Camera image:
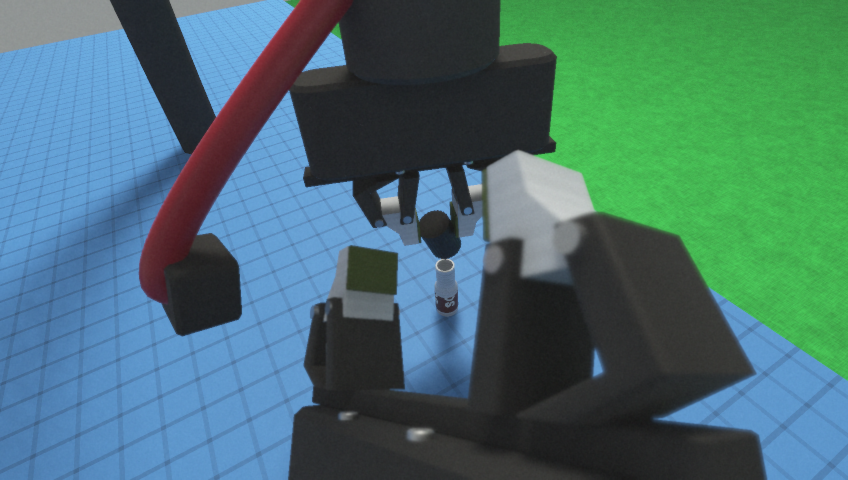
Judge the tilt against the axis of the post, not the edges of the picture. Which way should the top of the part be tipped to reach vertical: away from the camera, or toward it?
away
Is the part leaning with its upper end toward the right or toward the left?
Its upper end is leaning toward the left.
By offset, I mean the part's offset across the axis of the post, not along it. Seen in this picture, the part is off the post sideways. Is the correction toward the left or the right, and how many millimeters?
Toward the left, 1.4 mm
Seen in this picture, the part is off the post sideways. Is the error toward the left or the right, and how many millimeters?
Toward the right, 1.4 mm
